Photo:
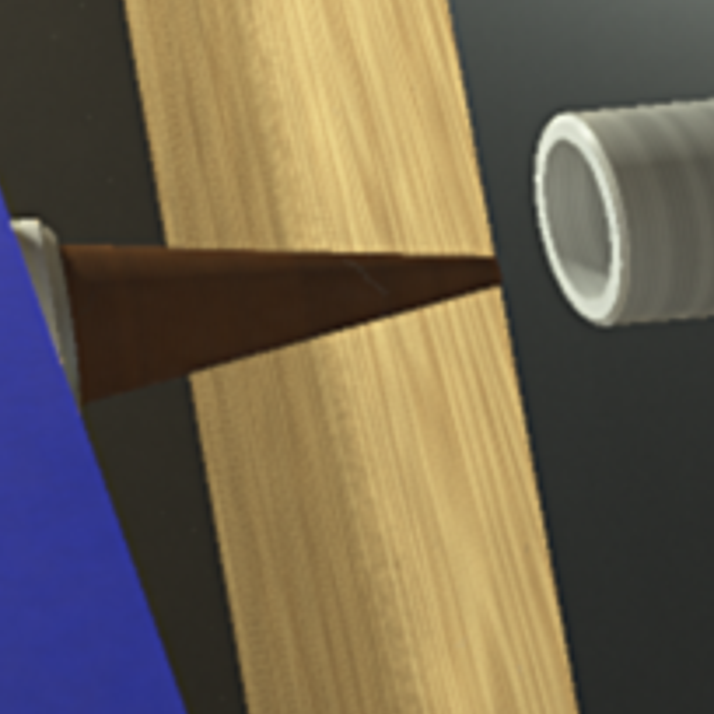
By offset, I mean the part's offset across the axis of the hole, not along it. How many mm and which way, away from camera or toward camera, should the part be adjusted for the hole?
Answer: 2 mm away from the camera.
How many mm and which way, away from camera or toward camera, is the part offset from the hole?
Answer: 2 mm toward the camera.
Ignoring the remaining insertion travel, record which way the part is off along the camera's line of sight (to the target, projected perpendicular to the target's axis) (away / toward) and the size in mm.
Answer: Toward, 2 mm
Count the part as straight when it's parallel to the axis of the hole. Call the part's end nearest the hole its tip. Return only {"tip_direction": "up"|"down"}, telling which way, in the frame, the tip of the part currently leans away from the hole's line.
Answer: {"tip_direction": "up"}
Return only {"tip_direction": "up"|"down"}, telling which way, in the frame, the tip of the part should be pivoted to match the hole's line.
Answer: {"tip_direction": "down"}
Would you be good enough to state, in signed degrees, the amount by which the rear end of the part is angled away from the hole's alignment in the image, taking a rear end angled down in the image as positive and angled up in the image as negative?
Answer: +2°
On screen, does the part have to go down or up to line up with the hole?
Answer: Up
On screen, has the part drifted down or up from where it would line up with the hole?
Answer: Down
